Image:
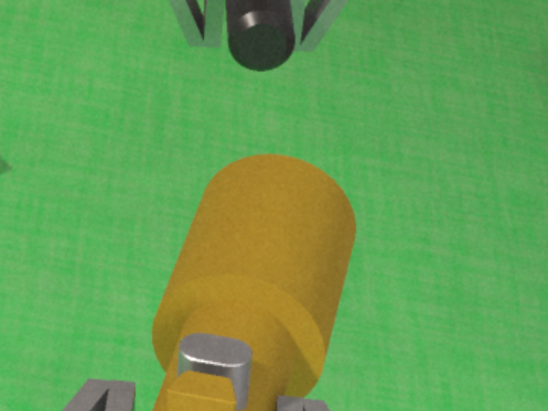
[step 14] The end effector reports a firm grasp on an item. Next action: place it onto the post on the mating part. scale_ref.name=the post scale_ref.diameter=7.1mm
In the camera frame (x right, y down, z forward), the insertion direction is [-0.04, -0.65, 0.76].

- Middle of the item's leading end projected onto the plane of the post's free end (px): [261, 57]

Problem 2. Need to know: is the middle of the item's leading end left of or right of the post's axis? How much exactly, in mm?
Left, 0.2 mm

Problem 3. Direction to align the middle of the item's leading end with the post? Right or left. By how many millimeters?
Right, 0.2 mm
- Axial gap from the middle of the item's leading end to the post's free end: 30.2 mm
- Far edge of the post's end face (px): [264, 67]
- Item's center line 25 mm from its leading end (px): [222, 395]
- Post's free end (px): [262, 45]

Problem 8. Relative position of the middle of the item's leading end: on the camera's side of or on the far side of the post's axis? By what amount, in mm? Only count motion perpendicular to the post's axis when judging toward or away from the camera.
Far side, 1.3 mm

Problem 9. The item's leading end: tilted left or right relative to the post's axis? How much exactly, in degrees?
Right, 13°

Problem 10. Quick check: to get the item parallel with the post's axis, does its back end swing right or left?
Right
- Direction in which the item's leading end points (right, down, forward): [0.19, -0.63, 0.76]
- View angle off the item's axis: 35°

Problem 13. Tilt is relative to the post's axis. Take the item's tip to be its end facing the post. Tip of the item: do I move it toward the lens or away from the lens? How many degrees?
Toward the lens, 2°
